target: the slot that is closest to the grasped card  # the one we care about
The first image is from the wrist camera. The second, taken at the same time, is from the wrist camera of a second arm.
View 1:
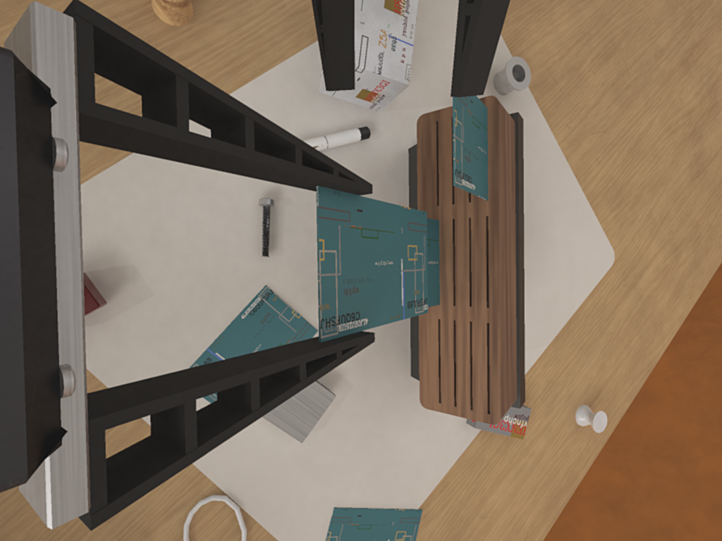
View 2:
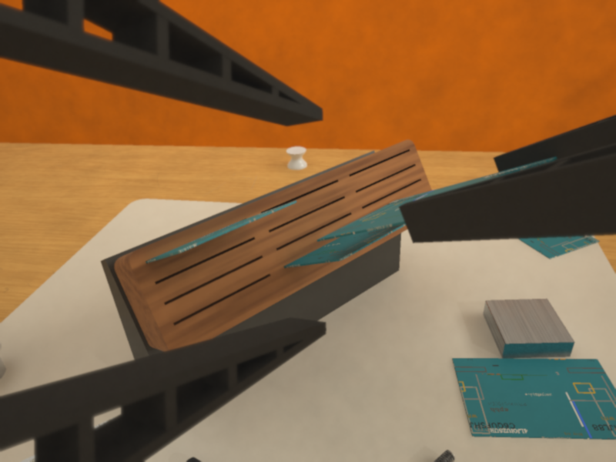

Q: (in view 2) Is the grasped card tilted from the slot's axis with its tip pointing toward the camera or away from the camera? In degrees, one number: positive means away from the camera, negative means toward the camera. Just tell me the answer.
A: -0.3

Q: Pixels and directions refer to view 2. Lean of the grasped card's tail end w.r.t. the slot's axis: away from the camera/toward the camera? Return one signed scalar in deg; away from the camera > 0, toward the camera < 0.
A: 0.3
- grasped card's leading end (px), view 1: [426, 262]
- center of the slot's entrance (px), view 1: [454, 262]
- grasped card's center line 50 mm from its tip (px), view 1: [375, 263]
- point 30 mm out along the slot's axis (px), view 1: [433, 262]
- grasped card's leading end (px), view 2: [358, 219]
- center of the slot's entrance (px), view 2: [315, 230]
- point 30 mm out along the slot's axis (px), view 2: [347, 222]
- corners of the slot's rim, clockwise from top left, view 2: [277, 247], [349, 212], [350, 214], [278, 250]
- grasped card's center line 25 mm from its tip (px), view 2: [393, 211]
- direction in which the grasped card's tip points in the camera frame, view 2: [-0.52, 0.13, 0.84]
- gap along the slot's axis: 39.2 mm
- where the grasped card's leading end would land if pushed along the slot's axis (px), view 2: [315, 230]
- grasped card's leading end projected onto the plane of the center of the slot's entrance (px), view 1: [454, 262]

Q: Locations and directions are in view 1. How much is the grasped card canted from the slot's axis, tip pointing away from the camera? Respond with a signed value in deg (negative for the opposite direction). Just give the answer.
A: 0.0
